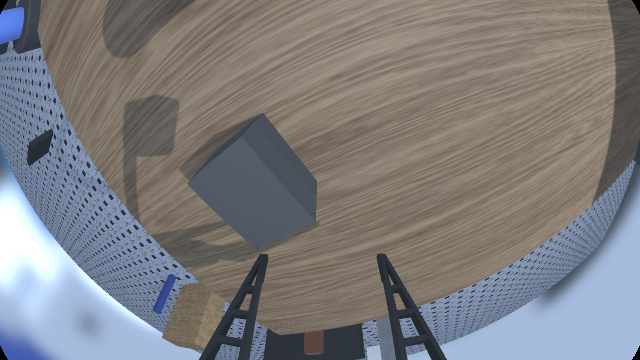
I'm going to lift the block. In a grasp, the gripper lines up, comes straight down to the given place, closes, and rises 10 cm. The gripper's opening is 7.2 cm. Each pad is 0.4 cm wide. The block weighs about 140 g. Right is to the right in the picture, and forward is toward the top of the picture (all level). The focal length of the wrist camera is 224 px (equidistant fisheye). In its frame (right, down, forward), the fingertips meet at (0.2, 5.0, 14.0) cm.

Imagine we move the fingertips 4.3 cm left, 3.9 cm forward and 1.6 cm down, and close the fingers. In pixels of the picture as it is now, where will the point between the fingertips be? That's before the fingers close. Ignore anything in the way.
(253, 194)

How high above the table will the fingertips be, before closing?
3.8 cm

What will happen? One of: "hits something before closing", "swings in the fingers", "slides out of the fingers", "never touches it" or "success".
success

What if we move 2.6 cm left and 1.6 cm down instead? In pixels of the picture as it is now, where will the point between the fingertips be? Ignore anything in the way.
(286, 239)

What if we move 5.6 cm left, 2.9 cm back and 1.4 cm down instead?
(252, 263)
